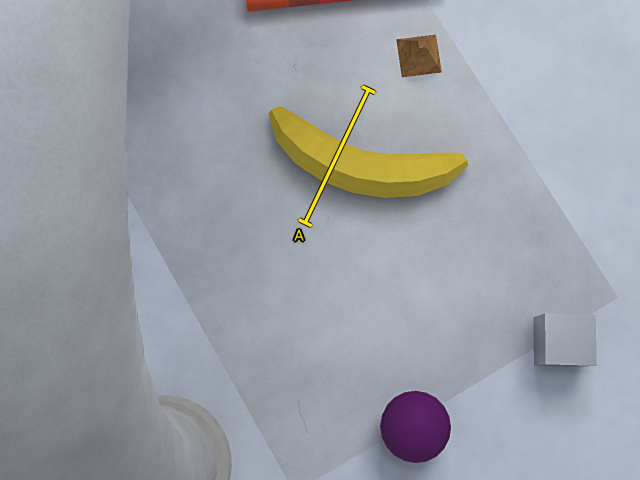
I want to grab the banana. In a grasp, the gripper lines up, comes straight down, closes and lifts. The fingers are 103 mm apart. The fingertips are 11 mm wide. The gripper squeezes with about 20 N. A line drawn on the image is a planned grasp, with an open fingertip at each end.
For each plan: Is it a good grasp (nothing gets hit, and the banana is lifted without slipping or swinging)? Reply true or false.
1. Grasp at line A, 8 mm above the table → true
